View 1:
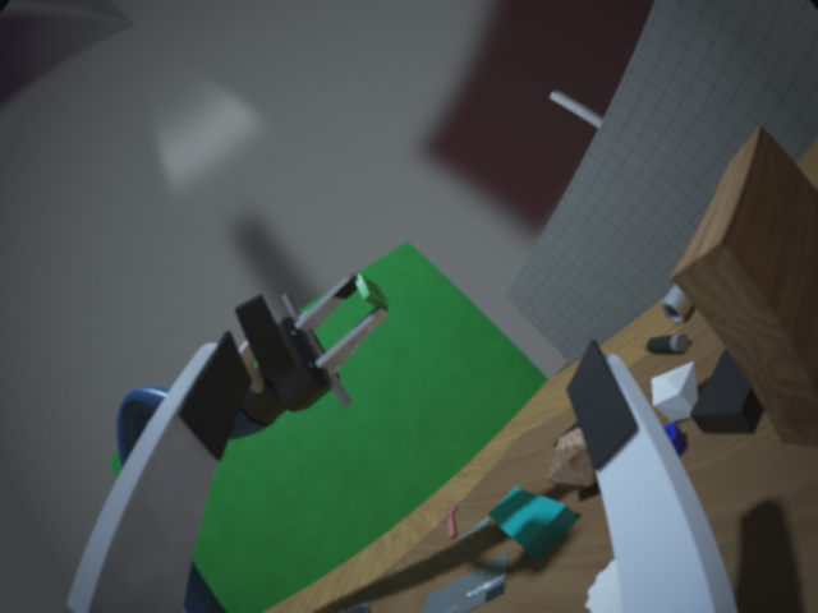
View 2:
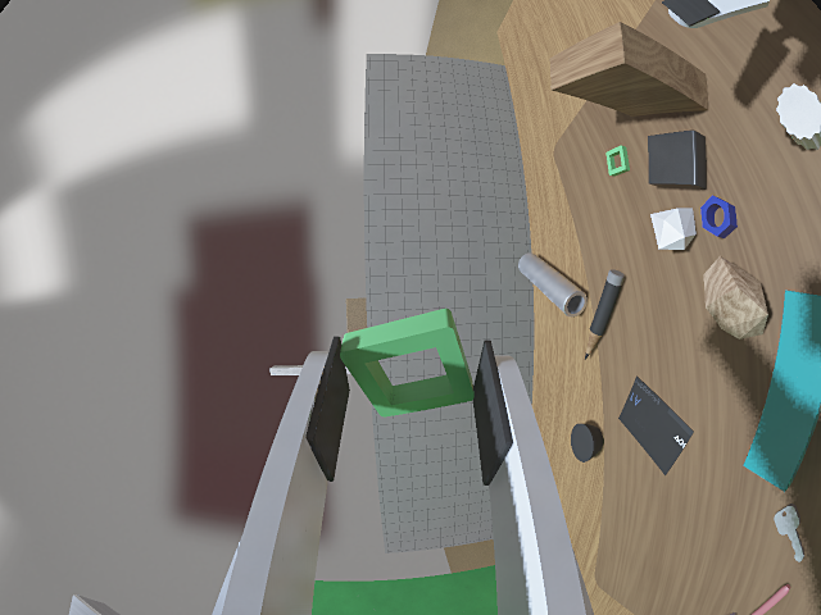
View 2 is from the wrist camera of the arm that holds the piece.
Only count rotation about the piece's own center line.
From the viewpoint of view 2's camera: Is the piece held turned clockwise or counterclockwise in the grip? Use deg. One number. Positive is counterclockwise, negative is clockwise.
20
